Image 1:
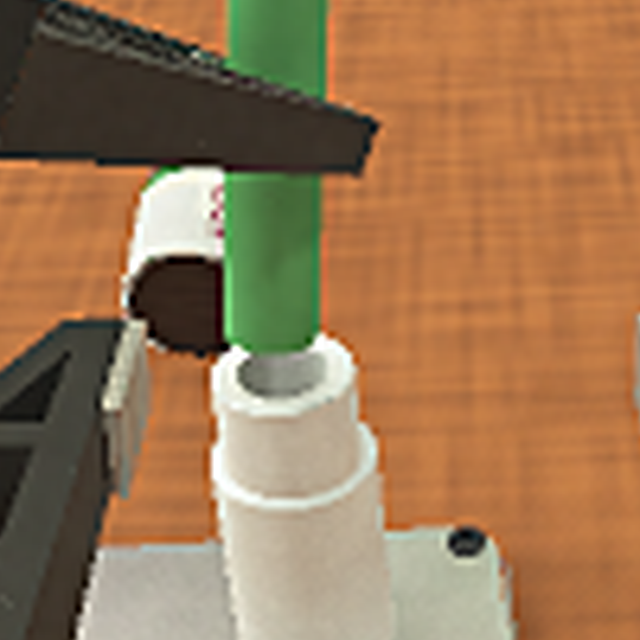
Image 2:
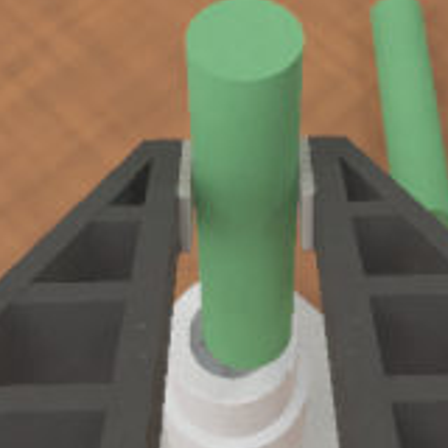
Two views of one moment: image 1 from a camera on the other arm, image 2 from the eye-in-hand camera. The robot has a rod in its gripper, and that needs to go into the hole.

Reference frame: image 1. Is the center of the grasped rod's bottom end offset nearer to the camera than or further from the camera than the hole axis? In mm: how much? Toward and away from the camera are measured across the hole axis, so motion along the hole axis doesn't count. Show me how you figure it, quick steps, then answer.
Image 1: bottom at (271, 332), hole at (282, 370)
Image 2: bottom at (247, 327), hole at (232, 334)
Let g be the gap along the axis, d the offset away from image 1's camera, and s the offset to the right in image 1
s ≈ -0.8 mm
In image 1 it looks 5.4 mm out along the axis: 0.81 g + 0.59 d = 5.4
In image 2 it looks 2.2 mm across the axis (right is positive): -0.77 d + 0.64 s = 2.2
Solving: g = 9.2 mm, d = -3.5 mm
Final answer: 3.5 mm nearer
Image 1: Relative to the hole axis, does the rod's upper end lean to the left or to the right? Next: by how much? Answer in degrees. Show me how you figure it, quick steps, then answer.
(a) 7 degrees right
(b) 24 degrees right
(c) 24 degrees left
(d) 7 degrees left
Bottom at (271, 332)
30 mm back along its center line: (274, 127)
If it were straight, that would be at (247, 138)
The difference has a component of 28.4 px to the right
At about 7.87 px/mm, that's 28.4 / 7.87 = 3.6 mm
Its upper end leans asin(3.6 / 30) = 7° that way, so its bottom points to the left
Final answer: a
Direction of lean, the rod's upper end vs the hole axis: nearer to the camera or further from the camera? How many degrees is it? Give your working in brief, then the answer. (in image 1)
Bottom at (271, 332)
30 mm back along its center line: (274, 127)
If it were straight, that would be at (247, 138)
The difference has a component of 10.4 px further from the camera
At about 3.81 px/mm, that's 10.4 / 3.81 = 2.7 mm
Its upper end leans asin(2.7 / 30) = 5° that way, so its bottom points nearer to the camera
Final answer: 5 degrees further
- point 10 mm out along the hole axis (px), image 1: (274, 312)
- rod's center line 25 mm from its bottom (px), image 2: (246, 219)
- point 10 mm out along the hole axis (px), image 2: (231, 306)
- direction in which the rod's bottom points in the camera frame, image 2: [-0.01, 0.76, 0.64]
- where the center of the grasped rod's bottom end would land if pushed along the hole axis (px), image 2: (247, 352)
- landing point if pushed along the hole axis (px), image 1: (278, 386)
